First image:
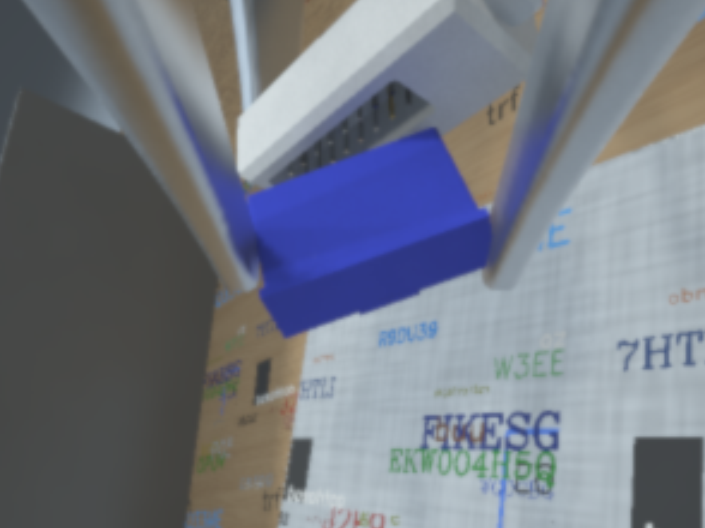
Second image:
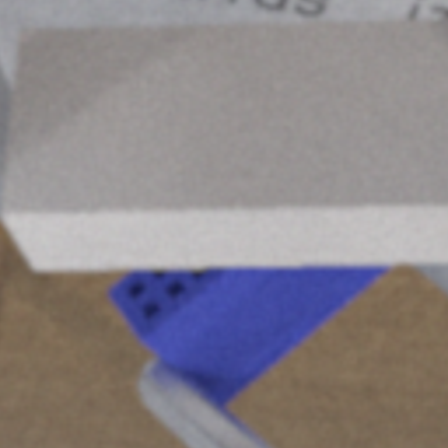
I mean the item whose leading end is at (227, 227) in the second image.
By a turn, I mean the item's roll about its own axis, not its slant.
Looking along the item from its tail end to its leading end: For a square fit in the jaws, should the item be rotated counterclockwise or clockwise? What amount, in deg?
14° clockwise
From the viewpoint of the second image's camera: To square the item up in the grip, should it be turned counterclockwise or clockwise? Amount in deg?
14° counterclockwise
